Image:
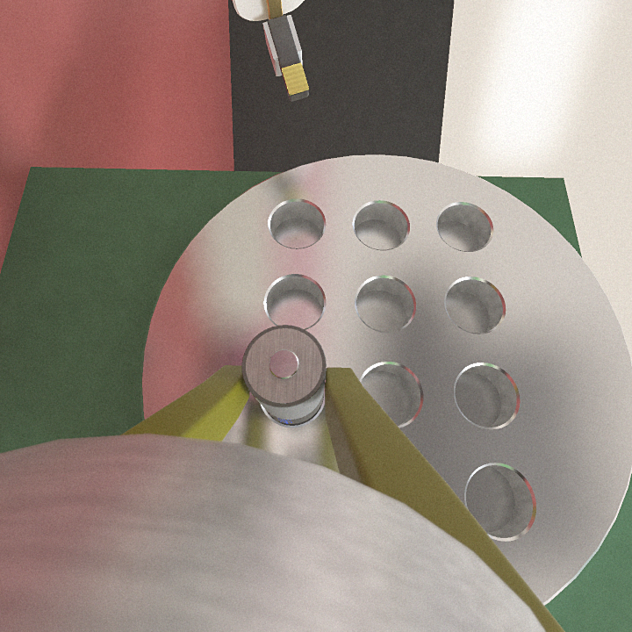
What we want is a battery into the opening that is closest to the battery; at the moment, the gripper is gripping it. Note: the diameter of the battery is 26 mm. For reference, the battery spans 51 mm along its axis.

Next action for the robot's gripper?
It's lined up and straight, so push it straight in.
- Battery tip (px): [292, 392]
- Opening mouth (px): [292, 393]
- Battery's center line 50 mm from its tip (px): [283, 364]
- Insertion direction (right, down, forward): [-0.02, 0.33, 0.94]
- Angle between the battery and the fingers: 27.9°
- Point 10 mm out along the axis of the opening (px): [292, 389]

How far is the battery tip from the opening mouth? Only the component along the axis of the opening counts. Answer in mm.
Hard to tell from nearly end-on: about 0 to 14 mm. A side view would settle it.
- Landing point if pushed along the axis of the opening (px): [292, 393]
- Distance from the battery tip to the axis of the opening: 0 mm
